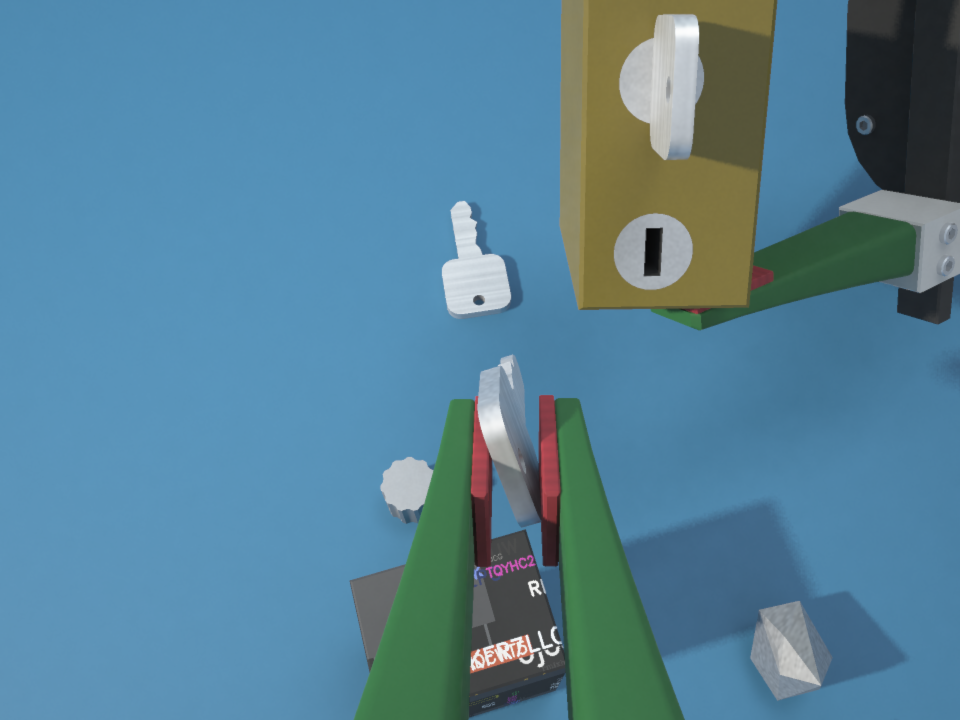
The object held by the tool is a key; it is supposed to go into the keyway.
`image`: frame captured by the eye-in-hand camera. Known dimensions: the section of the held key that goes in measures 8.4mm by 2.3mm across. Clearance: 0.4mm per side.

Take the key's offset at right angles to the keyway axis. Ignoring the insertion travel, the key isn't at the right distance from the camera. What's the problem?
It's too far from the camera.
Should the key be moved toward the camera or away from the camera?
toward the camera
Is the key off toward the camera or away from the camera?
away from the camera
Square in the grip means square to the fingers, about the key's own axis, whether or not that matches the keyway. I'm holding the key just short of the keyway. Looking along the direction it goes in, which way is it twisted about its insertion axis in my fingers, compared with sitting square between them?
Counterclockwise
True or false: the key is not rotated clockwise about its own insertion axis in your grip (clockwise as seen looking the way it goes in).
True
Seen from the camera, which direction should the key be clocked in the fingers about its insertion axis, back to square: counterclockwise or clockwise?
clockwise
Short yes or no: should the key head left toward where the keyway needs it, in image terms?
No
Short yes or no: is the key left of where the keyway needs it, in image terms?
Yes
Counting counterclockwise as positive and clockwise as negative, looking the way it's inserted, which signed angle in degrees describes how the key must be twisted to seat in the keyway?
-18°
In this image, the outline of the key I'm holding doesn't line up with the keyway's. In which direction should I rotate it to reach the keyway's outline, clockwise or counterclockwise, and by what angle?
Clockwise, 18°.
